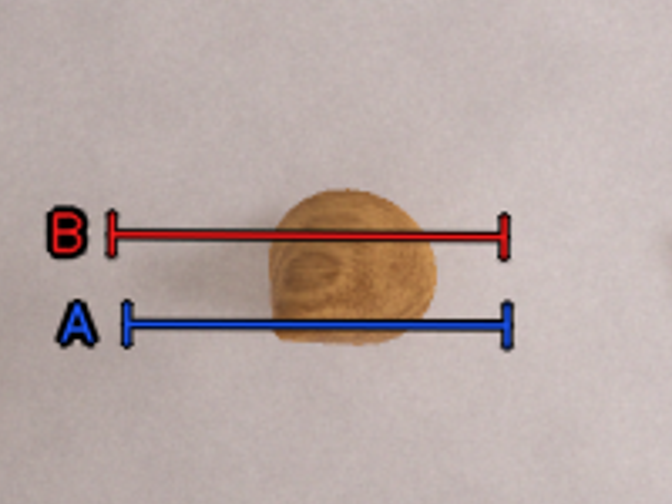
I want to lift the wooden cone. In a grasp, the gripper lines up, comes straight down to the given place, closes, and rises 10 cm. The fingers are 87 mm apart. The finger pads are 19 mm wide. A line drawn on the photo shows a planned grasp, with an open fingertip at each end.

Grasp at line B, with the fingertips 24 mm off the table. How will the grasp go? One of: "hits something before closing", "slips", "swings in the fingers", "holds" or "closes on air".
slips
